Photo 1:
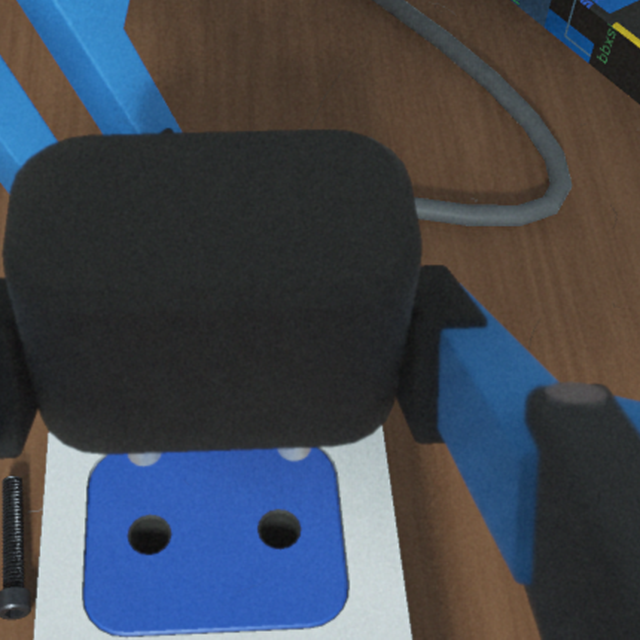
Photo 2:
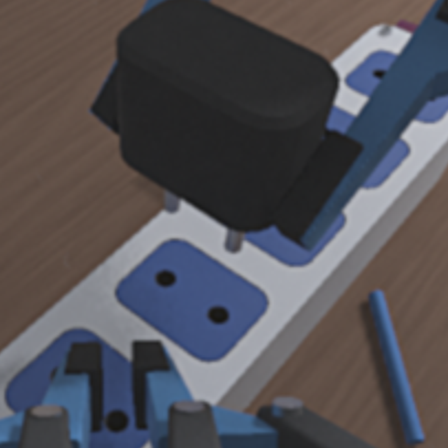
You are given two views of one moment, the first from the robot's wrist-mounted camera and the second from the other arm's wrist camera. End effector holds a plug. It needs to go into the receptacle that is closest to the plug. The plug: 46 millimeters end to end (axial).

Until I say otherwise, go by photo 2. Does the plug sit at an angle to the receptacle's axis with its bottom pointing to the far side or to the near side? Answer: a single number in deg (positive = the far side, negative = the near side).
1
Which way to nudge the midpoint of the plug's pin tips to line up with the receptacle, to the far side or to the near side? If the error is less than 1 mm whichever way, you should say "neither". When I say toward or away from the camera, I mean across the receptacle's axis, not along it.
near side
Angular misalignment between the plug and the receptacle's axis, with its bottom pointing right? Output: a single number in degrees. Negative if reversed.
0
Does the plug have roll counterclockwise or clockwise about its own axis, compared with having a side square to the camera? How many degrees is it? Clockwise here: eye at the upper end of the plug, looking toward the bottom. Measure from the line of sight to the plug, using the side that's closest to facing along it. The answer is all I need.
clockwise, 32 degrees
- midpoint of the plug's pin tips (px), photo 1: [219, 450]
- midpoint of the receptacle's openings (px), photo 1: [214, 531]
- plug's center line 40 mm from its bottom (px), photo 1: [213, 244]
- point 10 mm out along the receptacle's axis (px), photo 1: [213, 499]
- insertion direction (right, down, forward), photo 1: [-0.01, 0.62, 0.78]
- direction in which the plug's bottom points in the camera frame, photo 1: [-0.01, 0.63, 0.77]
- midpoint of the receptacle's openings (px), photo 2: [191, 296]
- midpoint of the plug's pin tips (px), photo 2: [201, 227]
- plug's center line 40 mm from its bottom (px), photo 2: [221, 80]
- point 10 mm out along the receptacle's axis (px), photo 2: [194, 274]
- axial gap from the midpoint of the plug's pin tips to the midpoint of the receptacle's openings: 26 mm
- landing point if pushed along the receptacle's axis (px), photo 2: [192, 290]
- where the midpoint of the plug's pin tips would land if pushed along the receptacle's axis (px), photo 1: [222, 541]
